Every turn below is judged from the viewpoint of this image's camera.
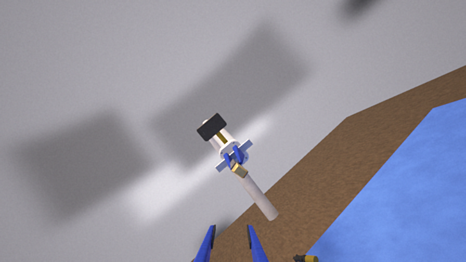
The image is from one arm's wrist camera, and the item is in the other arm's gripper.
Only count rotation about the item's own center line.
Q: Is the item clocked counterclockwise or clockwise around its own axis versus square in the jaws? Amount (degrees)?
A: 15 degrees counterclockwise

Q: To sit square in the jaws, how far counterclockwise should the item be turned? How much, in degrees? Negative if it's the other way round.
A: -15
